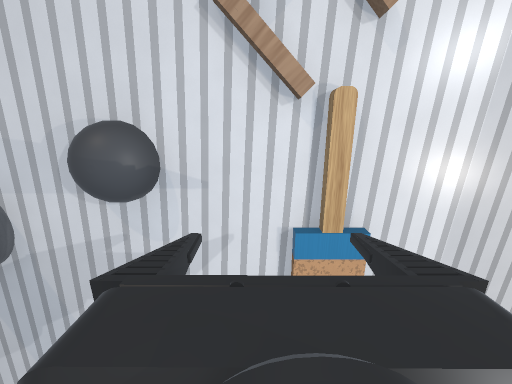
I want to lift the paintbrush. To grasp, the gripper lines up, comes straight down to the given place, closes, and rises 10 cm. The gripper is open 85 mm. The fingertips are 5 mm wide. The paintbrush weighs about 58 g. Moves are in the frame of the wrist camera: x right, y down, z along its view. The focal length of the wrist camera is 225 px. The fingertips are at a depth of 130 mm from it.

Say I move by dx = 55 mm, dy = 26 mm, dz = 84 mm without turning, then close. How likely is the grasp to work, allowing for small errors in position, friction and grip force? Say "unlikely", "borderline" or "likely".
likely
